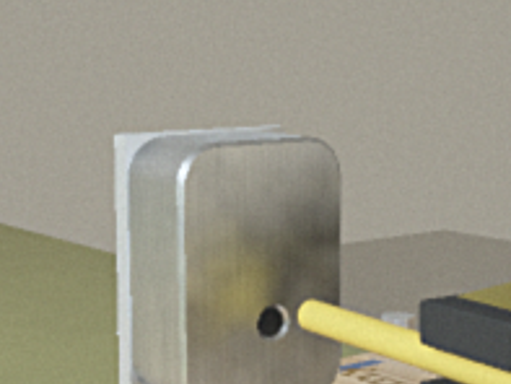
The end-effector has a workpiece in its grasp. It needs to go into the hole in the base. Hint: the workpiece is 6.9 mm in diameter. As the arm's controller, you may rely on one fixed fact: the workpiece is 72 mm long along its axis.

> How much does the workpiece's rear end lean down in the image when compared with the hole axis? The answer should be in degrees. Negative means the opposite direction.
0
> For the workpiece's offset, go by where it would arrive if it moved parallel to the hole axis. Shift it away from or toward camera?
Toward
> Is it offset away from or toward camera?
Away
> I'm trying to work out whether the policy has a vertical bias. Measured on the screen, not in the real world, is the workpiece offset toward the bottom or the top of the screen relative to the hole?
Top
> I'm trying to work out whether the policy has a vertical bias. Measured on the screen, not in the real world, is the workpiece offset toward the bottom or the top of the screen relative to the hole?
Top
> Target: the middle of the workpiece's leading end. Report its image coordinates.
(311, 315)
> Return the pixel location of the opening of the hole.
(273, 322)
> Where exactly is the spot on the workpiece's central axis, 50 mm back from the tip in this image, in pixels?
(457, 362)
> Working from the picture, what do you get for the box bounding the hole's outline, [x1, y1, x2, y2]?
[260, 307, 285, 338]
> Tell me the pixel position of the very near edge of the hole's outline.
(260, 318)
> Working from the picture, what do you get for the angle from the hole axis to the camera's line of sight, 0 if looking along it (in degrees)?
35°
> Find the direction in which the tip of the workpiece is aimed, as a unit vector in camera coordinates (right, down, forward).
[-0.50, -0.06, 0.86]
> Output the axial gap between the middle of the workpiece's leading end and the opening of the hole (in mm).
8.6 mm
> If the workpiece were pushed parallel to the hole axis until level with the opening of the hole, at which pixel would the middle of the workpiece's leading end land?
(290, 308)
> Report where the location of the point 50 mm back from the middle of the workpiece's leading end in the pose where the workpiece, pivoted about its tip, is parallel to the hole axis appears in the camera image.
(457, 362)
